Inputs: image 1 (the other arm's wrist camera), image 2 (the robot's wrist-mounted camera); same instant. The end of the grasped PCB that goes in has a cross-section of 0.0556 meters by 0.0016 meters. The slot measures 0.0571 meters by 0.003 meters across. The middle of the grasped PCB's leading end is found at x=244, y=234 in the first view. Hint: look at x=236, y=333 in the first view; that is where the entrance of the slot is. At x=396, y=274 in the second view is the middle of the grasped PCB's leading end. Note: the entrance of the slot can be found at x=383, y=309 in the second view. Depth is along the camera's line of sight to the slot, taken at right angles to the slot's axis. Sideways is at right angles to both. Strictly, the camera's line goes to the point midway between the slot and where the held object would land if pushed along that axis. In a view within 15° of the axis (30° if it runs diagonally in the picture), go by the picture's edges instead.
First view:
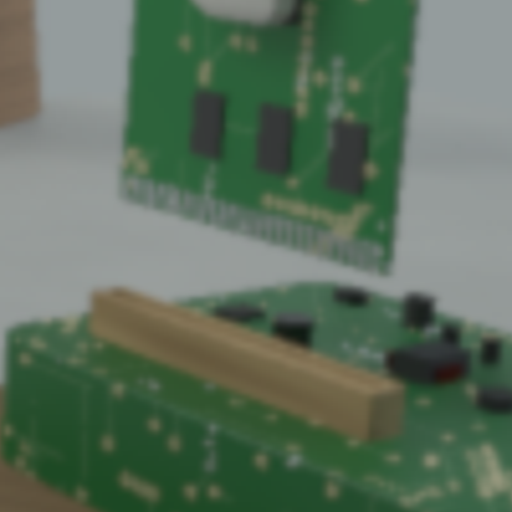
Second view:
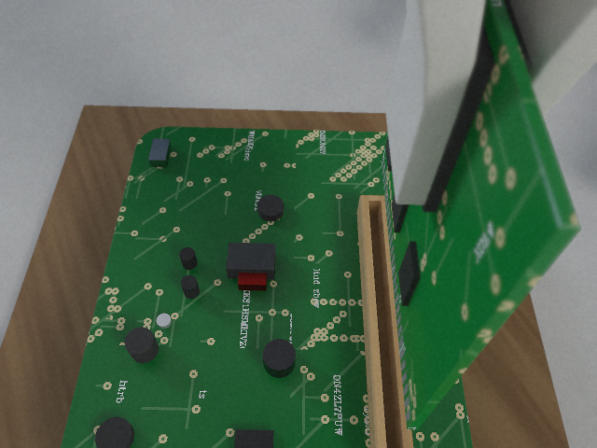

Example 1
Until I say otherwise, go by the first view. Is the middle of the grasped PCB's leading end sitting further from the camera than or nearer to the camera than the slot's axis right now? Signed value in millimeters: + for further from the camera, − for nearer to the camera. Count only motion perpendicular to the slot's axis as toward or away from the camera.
0
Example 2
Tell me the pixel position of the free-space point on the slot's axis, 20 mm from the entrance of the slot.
x=247, y=199
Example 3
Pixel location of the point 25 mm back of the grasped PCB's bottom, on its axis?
x=259, y=61
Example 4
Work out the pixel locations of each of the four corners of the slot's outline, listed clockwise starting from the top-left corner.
x=106, y=291, x=121, y=289, x=387, y=383, x=372, y=387
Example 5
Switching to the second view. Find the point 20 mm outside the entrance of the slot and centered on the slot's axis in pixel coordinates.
x=400, y=261
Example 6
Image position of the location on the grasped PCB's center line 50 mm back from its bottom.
x=474, y=53
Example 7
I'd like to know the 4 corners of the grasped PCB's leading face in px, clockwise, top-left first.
x=381, y=164, x=388, y=164, x=416, y=425, x=406, y=424
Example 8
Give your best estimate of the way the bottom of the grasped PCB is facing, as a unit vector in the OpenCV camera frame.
[-0.02, 0.57, 0.82]
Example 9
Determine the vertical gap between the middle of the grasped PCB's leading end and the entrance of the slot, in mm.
15 mm
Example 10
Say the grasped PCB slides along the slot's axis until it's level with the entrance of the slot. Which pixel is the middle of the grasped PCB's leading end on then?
x=383, y=309
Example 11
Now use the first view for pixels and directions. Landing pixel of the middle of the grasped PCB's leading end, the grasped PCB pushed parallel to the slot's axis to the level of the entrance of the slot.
x=236, y=333
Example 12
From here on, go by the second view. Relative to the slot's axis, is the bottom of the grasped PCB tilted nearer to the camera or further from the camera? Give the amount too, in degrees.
0 deg
